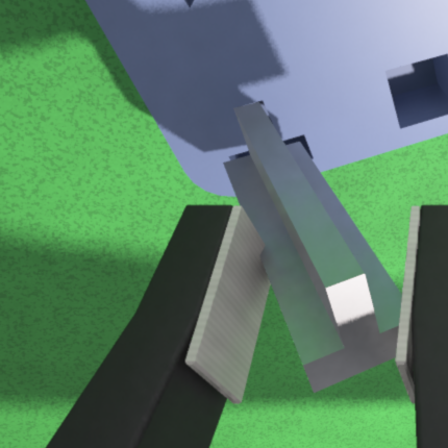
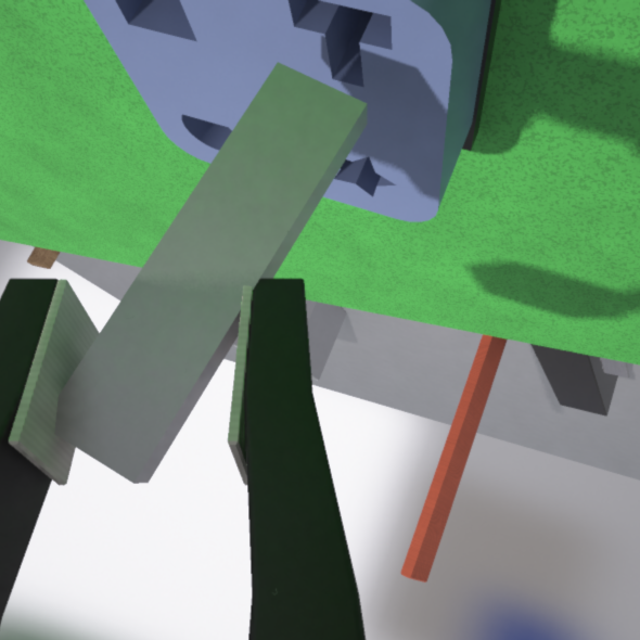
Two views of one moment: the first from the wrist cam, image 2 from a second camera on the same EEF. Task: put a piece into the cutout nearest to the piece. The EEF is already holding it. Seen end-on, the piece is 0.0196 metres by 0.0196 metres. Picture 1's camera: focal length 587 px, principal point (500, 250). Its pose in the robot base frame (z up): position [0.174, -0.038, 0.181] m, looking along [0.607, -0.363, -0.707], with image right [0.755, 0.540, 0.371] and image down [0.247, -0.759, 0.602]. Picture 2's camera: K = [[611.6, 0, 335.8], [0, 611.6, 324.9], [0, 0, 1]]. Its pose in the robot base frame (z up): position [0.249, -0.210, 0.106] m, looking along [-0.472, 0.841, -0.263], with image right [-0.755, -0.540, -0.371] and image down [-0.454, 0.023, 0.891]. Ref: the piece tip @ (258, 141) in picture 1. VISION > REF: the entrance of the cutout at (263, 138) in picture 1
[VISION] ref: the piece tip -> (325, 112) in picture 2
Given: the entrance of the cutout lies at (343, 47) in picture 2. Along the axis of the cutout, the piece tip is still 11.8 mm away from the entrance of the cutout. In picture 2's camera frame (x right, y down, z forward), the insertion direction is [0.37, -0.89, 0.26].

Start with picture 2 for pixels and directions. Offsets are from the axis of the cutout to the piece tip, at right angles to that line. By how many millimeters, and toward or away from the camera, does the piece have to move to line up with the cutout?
5 mm toward the camera.
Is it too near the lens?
No
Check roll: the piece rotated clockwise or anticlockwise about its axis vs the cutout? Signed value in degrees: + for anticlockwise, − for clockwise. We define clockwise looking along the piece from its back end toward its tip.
-5
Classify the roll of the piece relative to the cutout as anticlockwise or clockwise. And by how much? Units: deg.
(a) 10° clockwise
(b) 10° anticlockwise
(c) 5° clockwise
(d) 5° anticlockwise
c
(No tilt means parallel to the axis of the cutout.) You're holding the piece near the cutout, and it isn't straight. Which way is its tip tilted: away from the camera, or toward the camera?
toward
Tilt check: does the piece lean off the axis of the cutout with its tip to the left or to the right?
Right
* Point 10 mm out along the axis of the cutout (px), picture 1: (267, 155)
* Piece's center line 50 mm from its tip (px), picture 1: (310, 237)
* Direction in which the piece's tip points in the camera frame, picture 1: [-0.49, -0.51, 0.71]
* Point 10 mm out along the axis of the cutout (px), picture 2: (324, 86)
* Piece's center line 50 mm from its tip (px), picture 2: (195, 319)
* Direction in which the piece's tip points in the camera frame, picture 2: [0.49, -0.85, 0.18]
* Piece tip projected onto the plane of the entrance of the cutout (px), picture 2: (346, 67)
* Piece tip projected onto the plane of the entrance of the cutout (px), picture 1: (255, 120)
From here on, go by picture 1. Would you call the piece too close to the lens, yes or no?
Yes
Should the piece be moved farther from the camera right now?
Yes
